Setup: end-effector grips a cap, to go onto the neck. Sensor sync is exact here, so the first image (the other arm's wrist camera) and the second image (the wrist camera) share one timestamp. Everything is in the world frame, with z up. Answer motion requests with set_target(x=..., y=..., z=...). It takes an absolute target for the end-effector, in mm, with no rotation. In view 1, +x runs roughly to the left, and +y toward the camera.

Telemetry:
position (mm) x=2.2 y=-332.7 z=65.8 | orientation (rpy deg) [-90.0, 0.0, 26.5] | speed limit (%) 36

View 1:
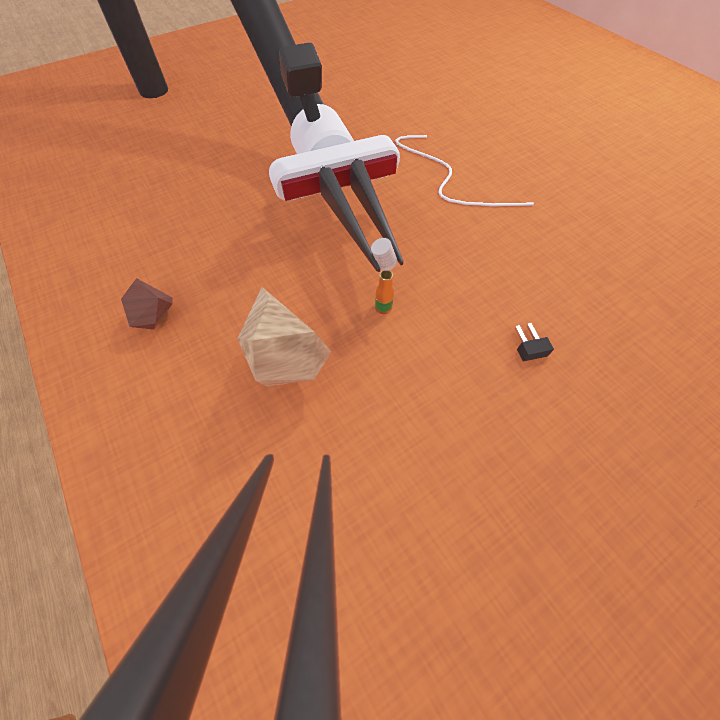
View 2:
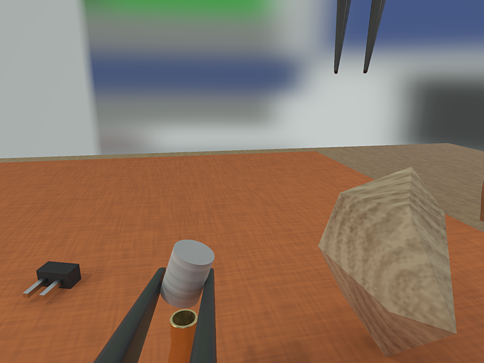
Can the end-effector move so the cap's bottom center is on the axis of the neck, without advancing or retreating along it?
set_target(x=2.5, y=-331.0, z=65.8)
